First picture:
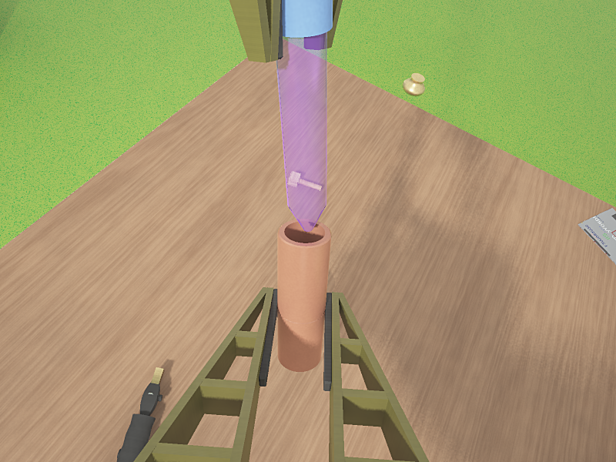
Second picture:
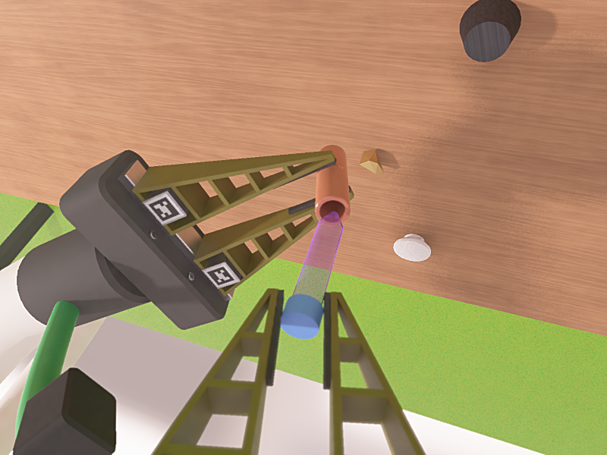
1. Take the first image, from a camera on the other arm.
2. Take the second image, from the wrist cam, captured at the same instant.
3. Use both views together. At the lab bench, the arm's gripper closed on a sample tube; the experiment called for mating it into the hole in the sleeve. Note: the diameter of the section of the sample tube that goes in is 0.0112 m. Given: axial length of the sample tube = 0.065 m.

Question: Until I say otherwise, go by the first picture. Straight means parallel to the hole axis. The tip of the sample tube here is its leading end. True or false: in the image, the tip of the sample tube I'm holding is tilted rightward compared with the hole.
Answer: True
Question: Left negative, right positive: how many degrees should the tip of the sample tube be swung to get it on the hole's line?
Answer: -4°
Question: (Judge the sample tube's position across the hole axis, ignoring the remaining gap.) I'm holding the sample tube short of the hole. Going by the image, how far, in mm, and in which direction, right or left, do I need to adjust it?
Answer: 1.0 mm, left
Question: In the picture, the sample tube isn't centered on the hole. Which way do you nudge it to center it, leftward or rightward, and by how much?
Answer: Leftward, 1.0 mm
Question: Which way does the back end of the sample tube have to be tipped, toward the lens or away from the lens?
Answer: Away from the lens
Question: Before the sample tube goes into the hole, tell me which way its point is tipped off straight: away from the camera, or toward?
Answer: Away
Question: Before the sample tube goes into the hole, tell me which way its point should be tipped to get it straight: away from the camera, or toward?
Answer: Toward
